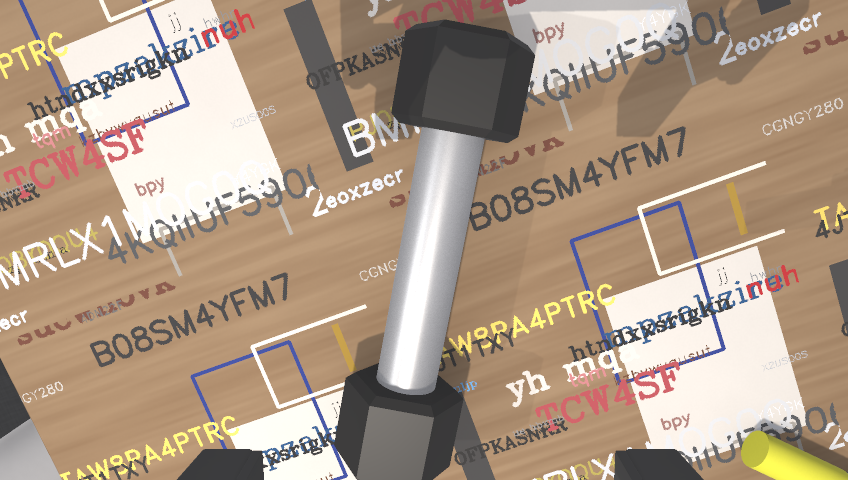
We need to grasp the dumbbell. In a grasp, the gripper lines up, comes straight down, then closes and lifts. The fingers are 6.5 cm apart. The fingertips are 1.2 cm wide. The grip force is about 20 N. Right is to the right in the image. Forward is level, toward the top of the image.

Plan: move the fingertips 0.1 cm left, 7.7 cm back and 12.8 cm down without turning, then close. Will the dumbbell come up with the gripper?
No

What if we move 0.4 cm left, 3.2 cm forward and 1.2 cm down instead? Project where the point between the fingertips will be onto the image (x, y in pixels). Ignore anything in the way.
[419, 297]

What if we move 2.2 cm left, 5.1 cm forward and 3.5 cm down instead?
[343, 191]

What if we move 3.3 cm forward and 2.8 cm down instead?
[438, 274]
